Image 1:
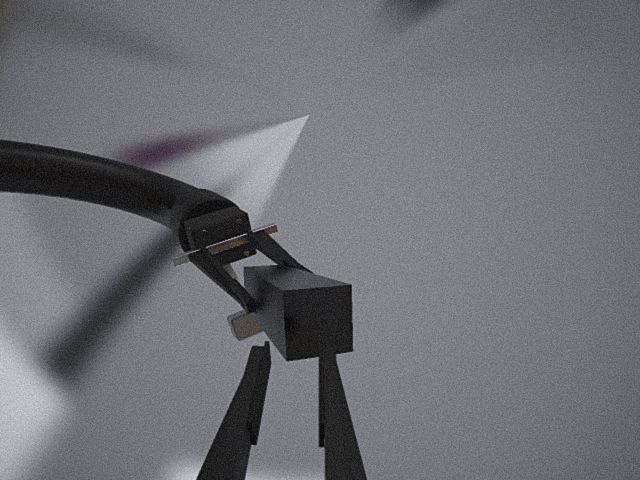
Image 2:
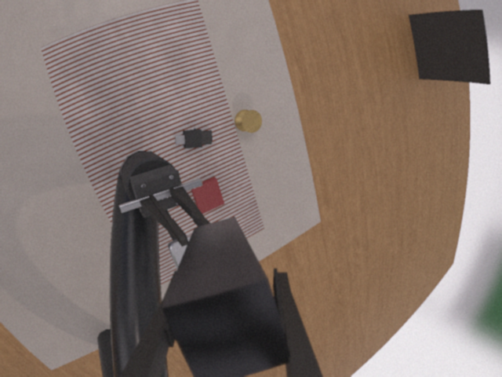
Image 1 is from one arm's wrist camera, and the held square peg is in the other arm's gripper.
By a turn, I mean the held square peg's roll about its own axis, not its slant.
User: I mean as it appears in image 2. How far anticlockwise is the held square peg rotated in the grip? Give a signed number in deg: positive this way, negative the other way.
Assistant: 16

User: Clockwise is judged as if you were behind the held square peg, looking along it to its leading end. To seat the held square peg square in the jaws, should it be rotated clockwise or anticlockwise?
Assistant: clockwise

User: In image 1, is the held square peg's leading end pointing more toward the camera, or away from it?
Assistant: toward

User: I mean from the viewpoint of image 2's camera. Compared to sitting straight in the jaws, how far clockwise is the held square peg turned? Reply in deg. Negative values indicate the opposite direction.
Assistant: -16

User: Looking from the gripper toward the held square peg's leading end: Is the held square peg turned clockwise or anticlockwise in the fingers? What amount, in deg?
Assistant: anticlockwise, 16°
